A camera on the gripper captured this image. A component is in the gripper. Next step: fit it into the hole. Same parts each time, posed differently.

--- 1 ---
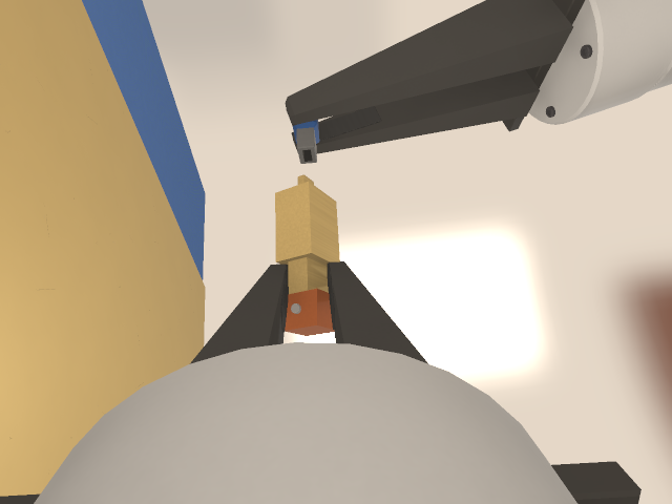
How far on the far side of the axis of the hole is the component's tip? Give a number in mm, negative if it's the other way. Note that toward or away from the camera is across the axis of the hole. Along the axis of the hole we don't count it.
+3.6
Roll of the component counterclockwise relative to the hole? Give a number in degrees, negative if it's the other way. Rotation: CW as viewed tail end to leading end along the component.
+27
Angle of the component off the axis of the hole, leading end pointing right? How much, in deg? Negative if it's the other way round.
0
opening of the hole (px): (307, 155)
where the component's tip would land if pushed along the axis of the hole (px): (305, 161)

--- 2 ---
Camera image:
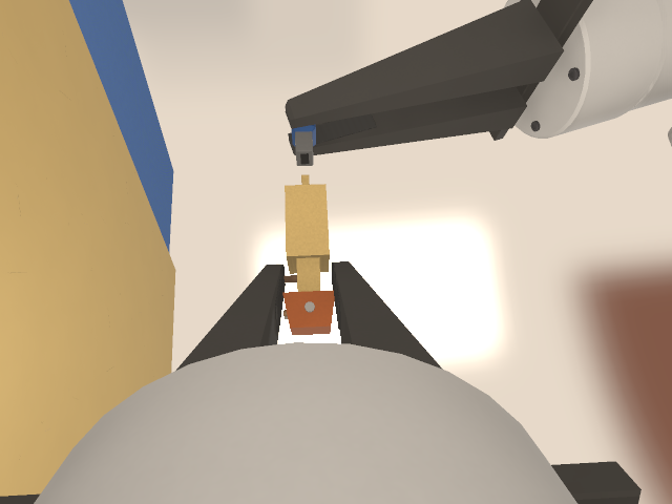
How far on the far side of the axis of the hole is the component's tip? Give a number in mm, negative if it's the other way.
0.0
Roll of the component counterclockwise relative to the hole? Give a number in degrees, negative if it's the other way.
0
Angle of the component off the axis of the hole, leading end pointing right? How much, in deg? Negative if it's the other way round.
0
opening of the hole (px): (304, 158)
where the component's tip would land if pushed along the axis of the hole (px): (304, 158)

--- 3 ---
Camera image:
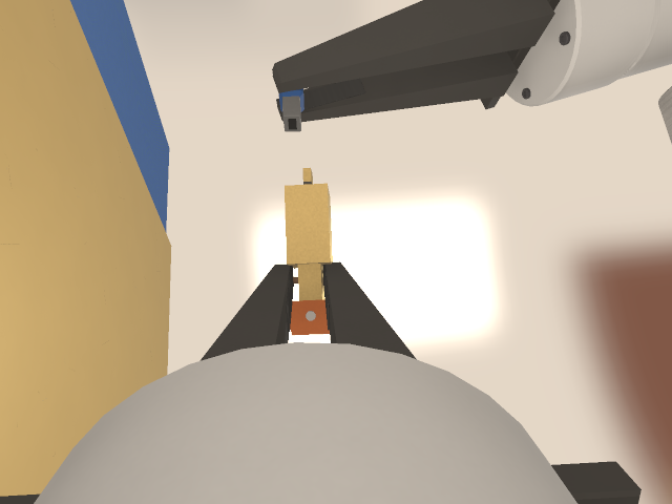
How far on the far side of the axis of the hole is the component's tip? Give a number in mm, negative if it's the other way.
-4.7
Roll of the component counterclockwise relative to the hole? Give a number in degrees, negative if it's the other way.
+5
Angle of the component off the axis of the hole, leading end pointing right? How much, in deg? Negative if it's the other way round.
0
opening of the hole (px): (292, 124)
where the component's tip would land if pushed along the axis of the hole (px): (305, 117)

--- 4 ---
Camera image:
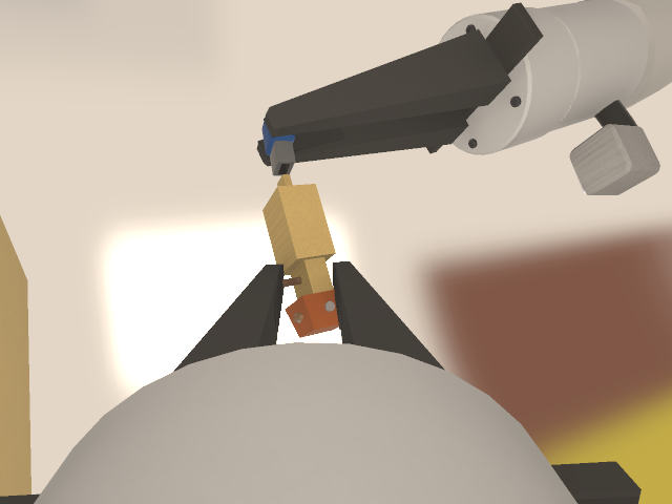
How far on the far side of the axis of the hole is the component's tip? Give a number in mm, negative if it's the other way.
+1.1
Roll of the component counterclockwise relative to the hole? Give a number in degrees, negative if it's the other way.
-6
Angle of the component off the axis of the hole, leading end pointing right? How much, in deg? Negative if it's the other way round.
-5
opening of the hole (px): (284, 169)
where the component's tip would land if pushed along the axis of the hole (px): (281, 170)

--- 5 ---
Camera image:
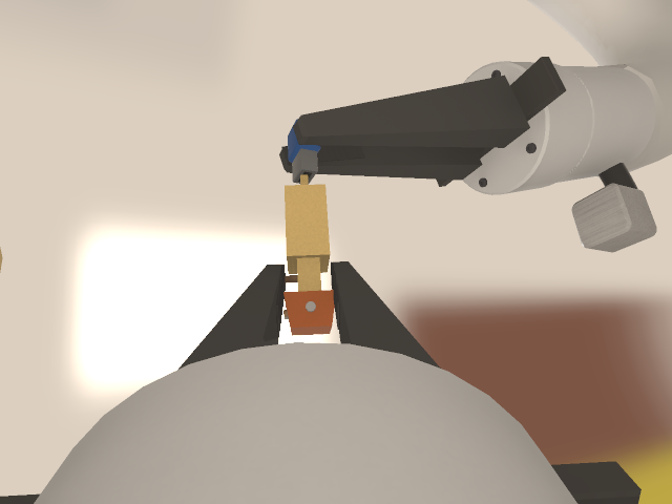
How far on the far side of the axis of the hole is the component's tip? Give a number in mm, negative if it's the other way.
+1.5
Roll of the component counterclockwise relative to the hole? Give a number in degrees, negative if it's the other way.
+19
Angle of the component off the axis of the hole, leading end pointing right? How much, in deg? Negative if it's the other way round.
0
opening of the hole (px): (305, 177)
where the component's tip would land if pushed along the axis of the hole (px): (304, 179)

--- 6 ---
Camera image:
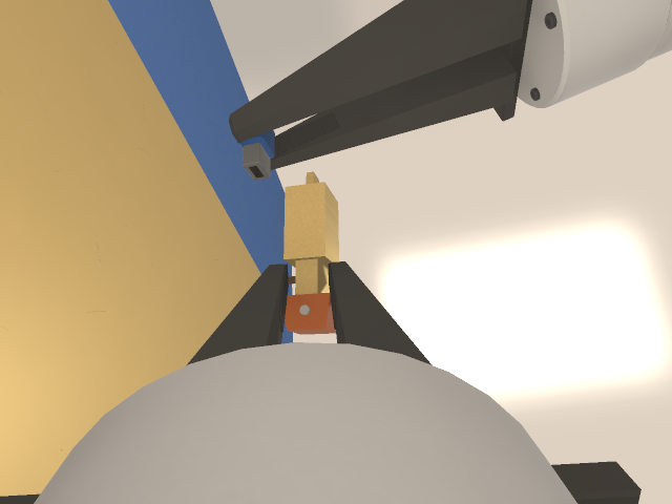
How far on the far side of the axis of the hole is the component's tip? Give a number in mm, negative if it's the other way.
+0.8
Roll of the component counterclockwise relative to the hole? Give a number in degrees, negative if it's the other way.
0
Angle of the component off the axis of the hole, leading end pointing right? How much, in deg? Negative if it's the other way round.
0
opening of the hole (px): (256, 172)
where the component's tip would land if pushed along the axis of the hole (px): (312, 174)

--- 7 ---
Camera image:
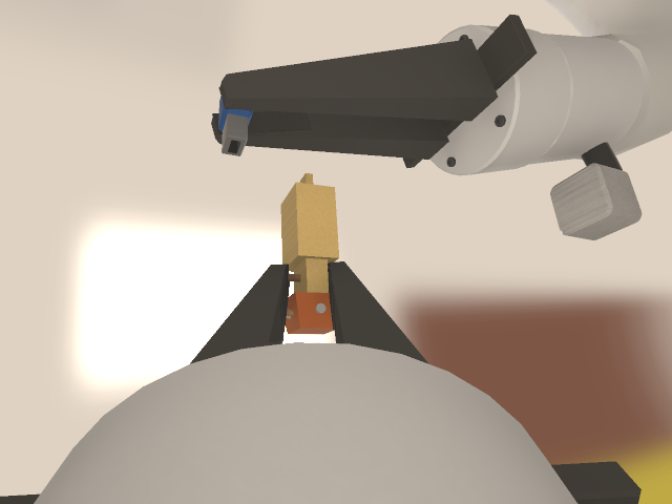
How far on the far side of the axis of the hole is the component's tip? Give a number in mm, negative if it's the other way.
+20.0
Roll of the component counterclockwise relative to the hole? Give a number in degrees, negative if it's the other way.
+1
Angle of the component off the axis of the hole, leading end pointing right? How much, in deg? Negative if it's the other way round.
0
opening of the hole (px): (234, 146)
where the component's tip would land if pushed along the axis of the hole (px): (306, 176)

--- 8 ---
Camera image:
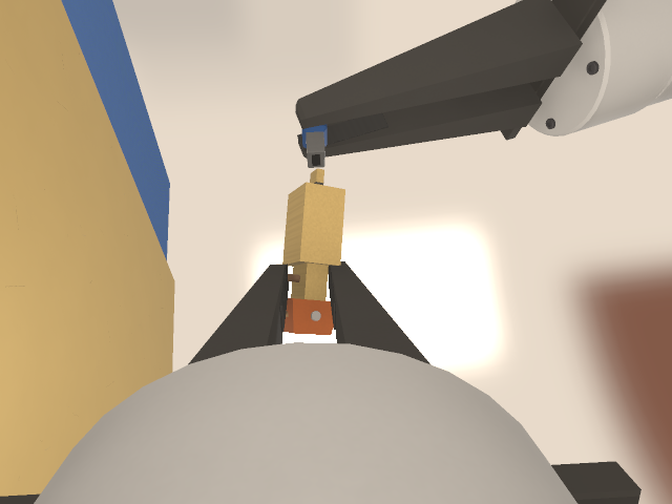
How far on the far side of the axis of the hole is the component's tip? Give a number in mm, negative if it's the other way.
-2.6
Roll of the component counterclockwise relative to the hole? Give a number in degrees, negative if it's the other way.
-22
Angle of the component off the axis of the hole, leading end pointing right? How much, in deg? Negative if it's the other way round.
+8
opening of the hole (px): (316, 160)
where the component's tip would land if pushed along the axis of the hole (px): (316, 156)
